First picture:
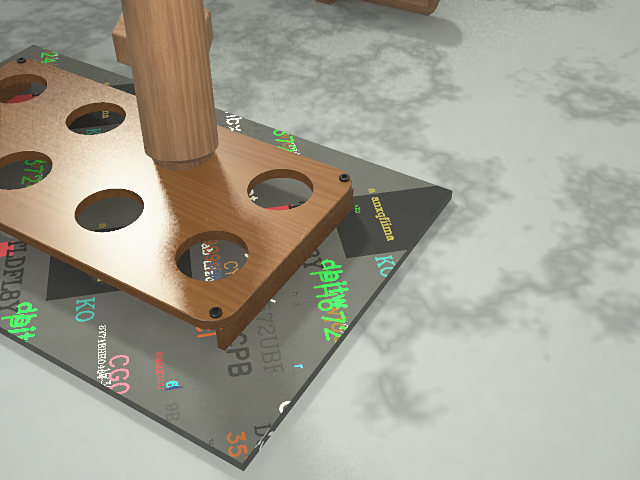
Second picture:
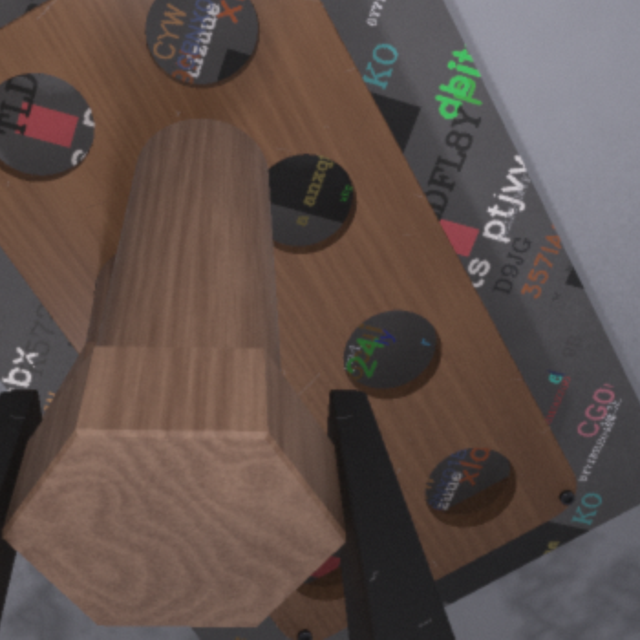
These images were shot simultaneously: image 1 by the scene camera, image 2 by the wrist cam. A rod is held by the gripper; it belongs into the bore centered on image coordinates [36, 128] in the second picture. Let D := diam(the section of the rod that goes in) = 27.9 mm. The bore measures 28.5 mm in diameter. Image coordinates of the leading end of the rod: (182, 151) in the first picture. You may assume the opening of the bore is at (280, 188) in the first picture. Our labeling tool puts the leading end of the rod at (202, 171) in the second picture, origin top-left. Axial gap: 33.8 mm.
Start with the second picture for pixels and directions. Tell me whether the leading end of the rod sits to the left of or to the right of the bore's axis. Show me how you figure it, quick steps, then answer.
Tip at (202, 171), bore at (36, 128)
Gap along the axis ≈ 33.8 mm
Pushed straight in, it lands at (196, 125)
Its miss has a component of 155.5 px to the right
Scale that way ≈ 4.0 px/mm
Offset = 155.5 / 4.0 = 38.9 mm
Answer: Right
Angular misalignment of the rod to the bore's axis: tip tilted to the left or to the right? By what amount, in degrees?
2° right
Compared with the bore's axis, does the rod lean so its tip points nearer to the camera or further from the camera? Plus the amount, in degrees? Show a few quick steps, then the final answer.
Tip at (202, 171)
50 mm back along its center line: (189, 346)
If it were straight, that would be at (217, 287)
The difference has a component of 68.1 px further from the camera
At about 6.0 px/mm, that's 68.1 / 6.0 = 11.4 mm
Its back end leans asin(11.4 / 50) = 13° that way, so its tip points nearer to the camera
Answer: 13° nearer
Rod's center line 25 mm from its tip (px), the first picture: (174, 88)
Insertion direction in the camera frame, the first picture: [0.01, 0.74, 0.67]
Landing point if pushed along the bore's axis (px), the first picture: (193, 218)
